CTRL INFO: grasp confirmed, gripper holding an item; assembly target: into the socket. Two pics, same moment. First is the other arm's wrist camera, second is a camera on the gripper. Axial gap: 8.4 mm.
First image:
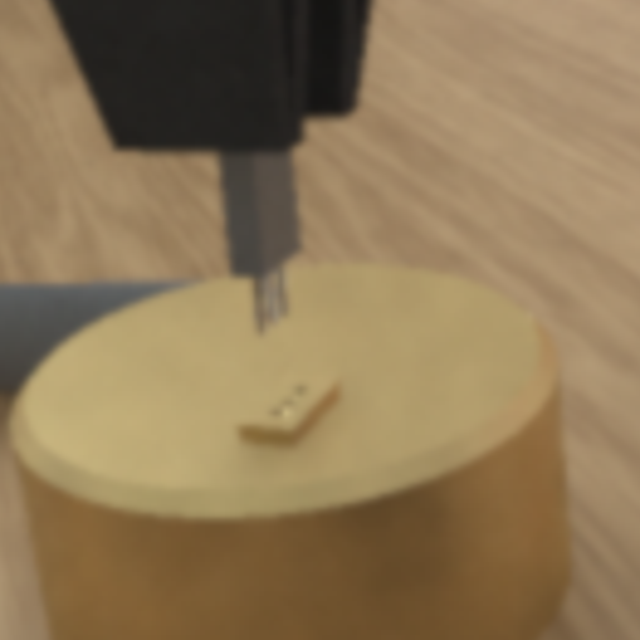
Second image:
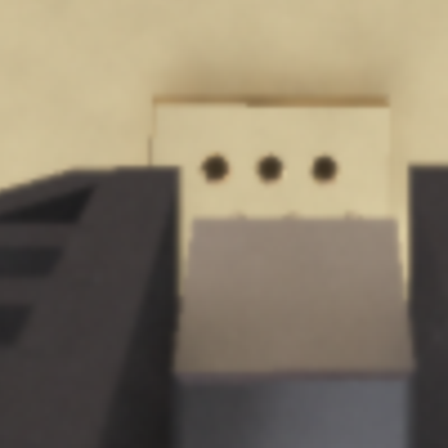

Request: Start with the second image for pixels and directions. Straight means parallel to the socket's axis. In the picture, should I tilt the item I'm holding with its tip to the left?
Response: Yes
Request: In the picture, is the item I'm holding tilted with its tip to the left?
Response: No
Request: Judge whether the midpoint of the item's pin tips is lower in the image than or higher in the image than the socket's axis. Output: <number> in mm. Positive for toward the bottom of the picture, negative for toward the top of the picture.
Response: 0
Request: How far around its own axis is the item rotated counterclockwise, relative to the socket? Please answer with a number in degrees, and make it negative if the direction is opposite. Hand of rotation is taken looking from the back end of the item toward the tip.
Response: 1.6
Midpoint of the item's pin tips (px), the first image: (273, 323)
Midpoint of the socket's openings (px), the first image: (289, 400)
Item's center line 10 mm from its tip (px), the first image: (263, 223)
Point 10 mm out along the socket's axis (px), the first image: (276, 305)
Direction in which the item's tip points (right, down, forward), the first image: [0.09, 0.97, 0.22]
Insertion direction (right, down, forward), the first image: [0.10, 0.95, 0.28]
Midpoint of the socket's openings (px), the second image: (270, 169)
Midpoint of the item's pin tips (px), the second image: (294, 222)
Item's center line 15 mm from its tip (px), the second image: (294, 319)
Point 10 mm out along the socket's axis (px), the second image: (284, 223)
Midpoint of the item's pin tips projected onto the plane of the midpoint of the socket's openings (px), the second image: (282, 177)
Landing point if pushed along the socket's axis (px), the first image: (283, 403)
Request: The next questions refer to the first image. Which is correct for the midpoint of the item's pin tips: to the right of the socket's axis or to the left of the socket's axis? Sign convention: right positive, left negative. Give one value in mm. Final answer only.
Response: -1
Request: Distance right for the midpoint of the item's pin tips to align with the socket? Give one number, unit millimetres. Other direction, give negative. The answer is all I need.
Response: 1
